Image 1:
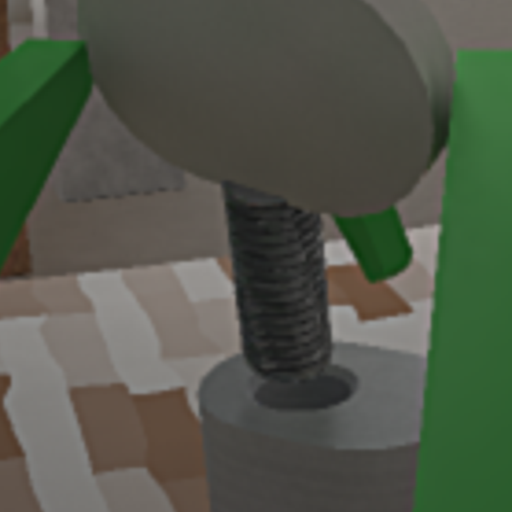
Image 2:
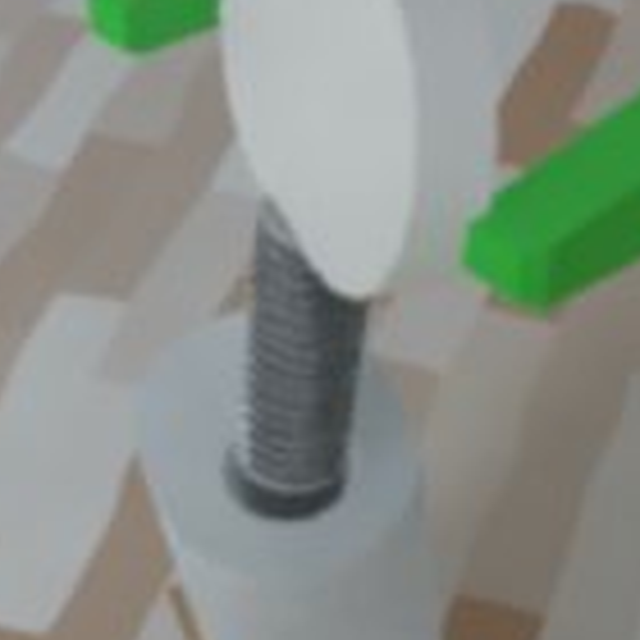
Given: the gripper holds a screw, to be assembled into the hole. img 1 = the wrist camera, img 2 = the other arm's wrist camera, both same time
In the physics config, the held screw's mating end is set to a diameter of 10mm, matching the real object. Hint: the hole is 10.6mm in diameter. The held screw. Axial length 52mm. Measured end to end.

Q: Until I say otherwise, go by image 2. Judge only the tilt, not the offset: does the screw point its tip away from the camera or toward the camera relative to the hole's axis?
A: Toward

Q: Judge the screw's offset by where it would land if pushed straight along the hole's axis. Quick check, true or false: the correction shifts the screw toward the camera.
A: False

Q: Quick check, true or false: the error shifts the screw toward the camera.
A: True

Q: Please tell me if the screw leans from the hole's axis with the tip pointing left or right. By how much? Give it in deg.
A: 14 degrees left

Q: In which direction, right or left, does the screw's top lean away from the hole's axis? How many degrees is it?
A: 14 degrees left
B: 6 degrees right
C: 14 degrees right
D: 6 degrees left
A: C
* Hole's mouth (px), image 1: [302, 385]
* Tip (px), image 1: [288, 354]
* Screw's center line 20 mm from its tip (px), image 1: [273, 213]
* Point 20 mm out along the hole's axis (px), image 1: [290, 217]
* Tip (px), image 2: [291, 457]
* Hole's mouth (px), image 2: [291, 464]
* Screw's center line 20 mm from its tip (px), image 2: [313, 266]
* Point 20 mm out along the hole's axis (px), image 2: [260, 320]
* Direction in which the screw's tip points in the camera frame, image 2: [-0.19, 0.70, 0.69]
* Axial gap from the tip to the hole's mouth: 3 mm
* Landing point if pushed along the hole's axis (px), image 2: [295, 479]
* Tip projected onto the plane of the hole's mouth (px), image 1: [290, 382]

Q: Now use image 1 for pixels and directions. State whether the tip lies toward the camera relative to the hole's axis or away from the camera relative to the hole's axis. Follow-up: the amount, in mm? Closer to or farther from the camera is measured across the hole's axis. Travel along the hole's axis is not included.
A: 1 mm away

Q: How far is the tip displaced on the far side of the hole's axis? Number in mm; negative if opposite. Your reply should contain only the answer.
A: 1

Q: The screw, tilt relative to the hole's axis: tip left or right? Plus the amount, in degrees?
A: 1 degree right
